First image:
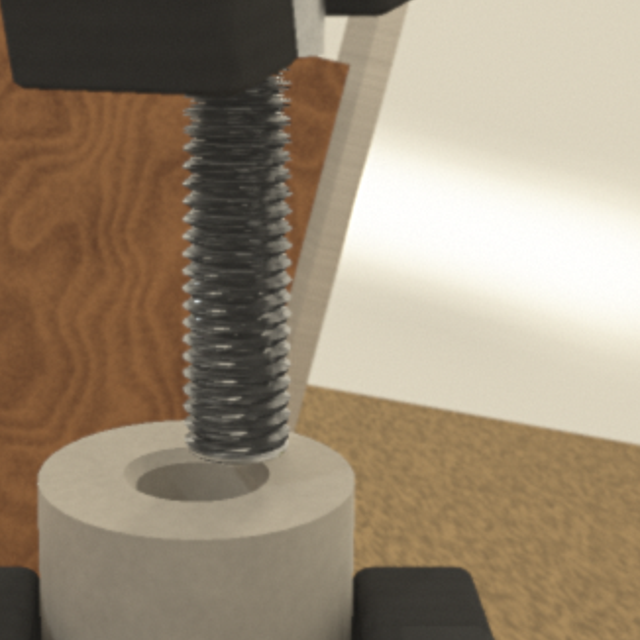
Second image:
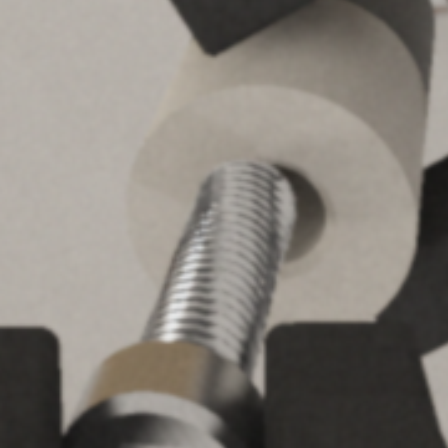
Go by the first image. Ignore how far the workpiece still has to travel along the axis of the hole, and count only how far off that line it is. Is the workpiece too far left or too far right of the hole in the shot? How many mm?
Right, 3 mm

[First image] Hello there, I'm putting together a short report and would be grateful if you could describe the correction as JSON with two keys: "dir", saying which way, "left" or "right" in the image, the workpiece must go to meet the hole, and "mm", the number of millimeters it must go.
{"dir": "left", "mm": 3}
